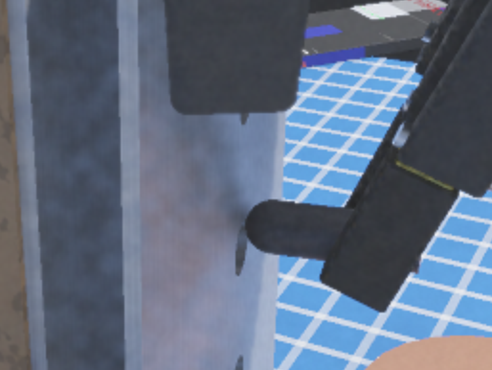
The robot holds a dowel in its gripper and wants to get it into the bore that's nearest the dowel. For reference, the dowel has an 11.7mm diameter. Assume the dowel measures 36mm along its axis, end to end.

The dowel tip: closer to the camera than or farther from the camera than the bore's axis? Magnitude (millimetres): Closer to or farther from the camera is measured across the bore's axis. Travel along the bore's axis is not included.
Can't tell exactly from this view: somewhere between 7.0 mm closer and 4.0 mm farther. A closer look or another angle would help.
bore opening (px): [241, 247]
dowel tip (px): [246, 223]
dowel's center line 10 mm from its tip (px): [292, 229]
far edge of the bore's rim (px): [246, 248]
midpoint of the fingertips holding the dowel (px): [361, 260]
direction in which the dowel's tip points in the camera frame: [-0.93, -0.11, 0.34]
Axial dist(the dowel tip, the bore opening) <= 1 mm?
yes
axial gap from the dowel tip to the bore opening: 0.1 mm
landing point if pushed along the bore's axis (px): [245, 223]
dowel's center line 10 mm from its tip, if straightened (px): [292, 229]
